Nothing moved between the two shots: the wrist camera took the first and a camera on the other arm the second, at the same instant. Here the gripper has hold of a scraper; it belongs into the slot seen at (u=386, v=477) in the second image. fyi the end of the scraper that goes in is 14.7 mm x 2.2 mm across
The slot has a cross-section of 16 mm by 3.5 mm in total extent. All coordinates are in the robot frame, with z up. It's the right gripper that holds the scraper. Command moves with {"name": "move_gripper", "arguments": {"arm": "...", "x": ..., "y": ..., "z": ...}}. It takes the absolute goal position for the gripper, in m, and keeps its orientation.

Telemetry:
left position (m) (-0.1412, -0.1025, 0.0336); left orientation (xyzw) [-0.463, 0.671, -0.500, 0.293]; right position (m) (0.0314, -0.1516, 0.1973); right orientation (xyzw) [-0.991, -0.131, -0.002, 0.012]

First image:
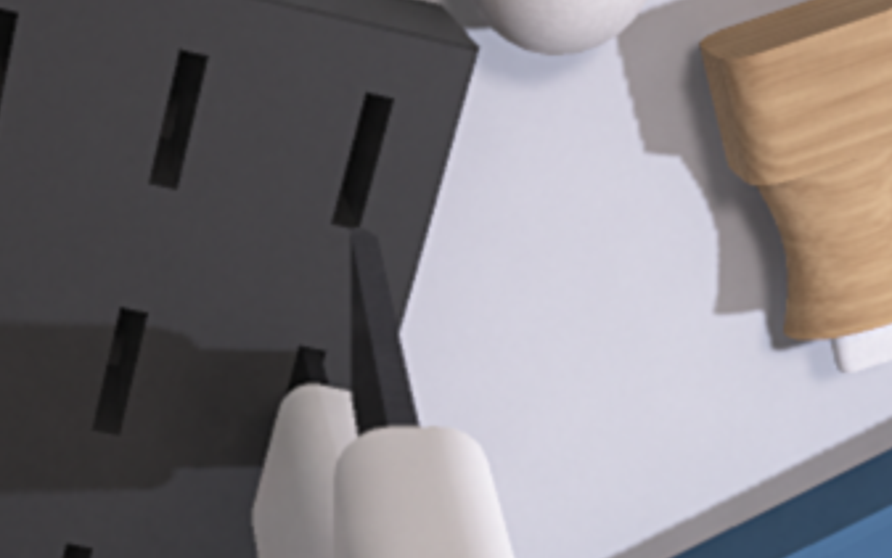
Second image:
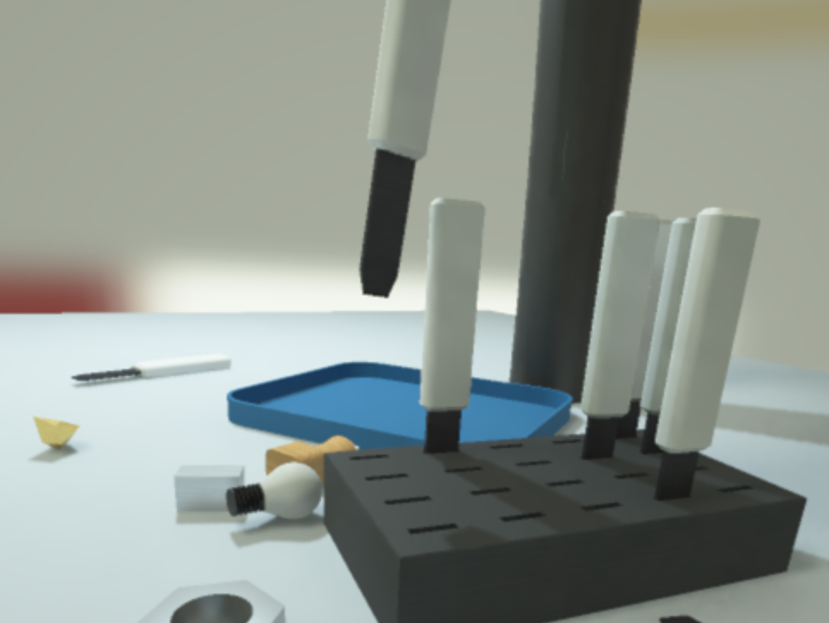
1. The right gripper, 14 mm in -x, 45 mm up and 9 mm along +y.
{"name": "move_gripper", "arguments": {"arm": "right", "x": 0.0174, "y": -0.1426, "z": 0.2423}}
